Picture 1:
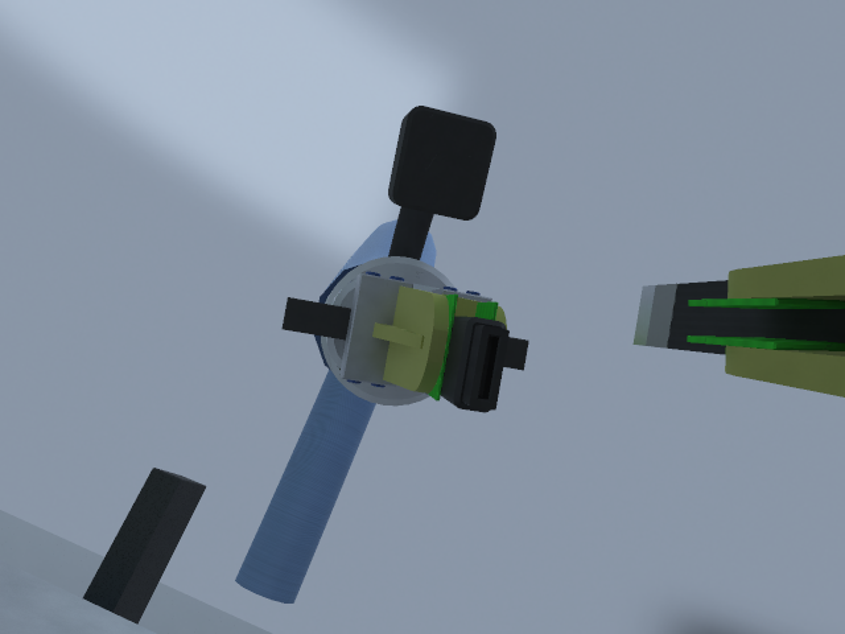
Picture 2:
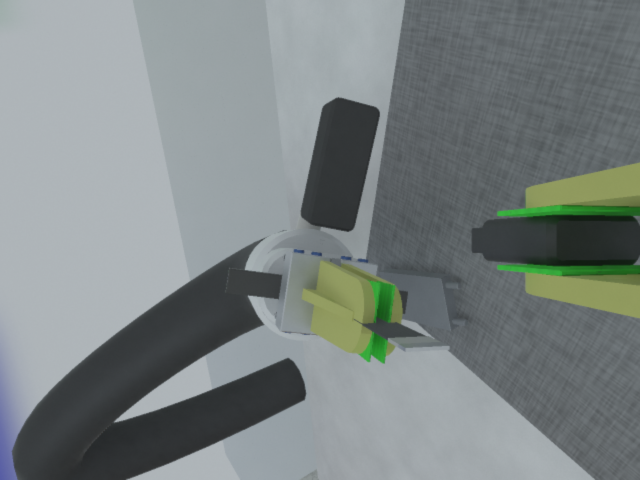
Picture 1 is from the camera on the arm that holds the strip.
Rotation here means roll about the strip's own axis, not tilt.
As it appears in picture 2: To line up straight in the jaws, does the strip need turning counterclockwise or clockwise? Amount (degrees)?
8° clockwise

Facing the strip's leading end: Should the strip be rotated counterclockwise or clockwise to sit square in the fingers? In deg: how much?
8° clockwise

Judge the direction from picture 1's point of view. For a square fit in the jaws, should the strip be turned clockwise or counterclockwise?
counterclockwise

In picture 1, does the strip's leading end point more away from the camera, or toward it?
away

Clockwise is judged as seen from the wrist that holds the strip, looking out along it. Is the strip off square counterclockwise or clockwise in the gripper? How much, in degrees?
8° clockwise
